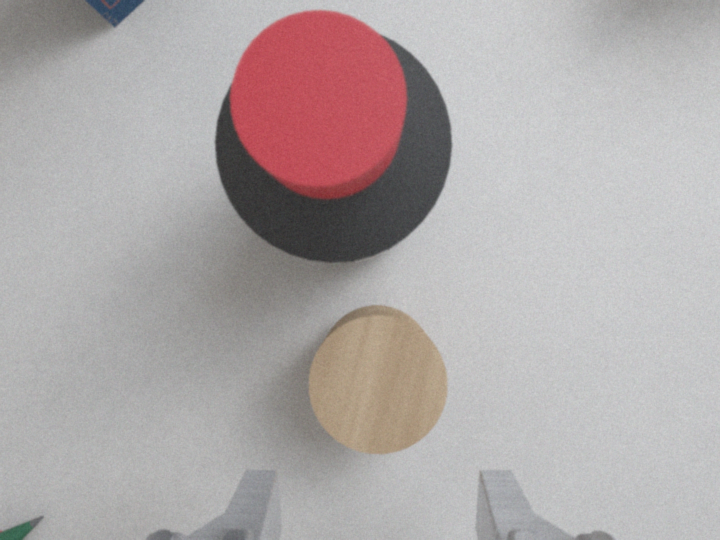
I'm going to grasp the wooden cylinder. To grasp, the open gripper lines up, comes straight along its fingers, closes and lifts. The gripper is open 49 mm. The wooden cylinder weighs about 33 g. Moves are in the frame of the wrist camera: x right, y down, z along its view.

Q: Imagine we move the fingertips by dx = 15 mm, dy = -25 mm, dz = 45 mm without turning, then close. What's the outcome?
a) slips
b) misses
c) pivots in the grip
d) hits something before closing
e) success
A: d
